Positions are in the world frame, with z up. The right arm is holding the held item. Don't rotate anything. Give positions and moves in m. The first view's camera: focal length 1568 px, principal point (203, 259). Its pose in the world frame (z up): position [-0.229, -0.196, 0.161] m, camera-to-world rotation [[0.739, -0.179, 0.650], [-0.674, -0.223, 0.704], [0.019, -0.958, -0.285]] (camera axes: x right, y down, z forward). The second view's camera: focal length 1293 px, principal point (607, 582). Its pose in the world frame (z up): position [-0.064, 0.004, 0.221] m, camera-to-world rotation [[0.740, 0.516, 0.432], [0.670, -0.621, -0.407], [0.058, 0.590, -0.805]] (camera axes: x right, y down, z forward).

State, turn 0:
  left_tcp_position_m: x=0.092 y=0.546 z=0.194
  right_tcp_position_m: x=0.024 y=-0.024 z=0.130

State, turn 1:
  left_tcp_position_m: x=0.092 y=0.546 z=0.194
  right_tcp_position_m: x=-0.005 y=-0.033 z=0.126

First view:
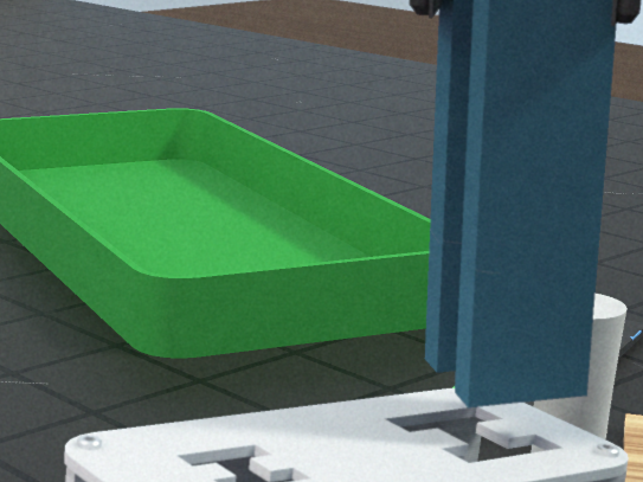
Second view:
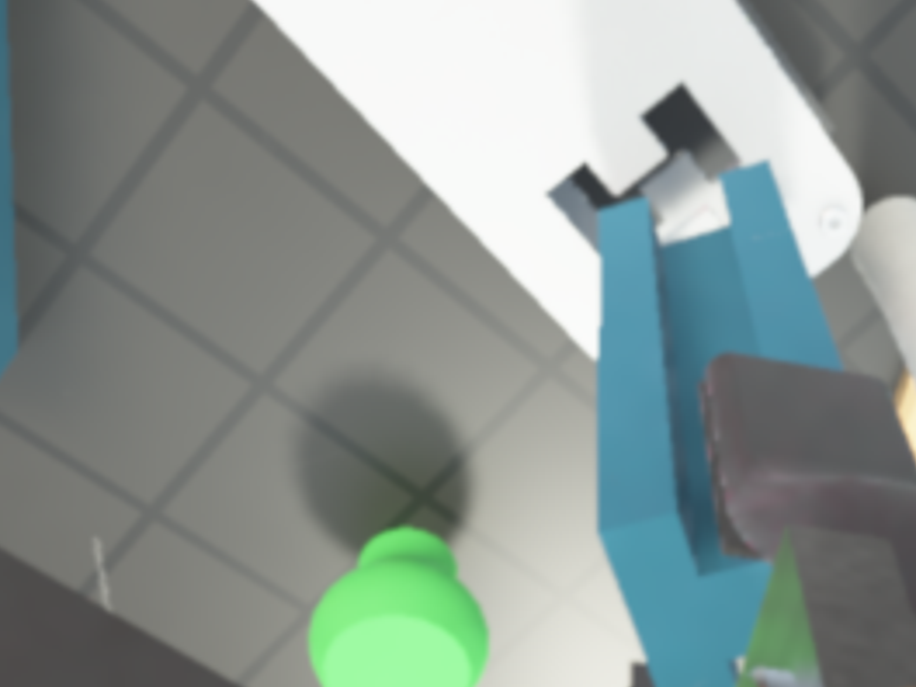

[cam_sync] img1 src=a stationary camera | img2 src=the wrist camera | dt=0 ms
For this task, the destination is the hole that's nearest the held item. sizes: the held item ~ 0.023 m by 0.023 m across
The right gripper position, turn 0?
x=0.024 y=-0.024 z=0.130
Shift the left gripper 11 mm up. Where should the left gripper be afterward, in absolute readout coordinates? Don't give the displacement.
x=0.092 y=0.546 z=0.205
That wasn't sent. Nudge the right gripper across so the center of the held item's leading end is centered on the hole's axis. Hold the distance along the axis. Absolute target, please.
x=-0.011 y=-0.033 z=0.127
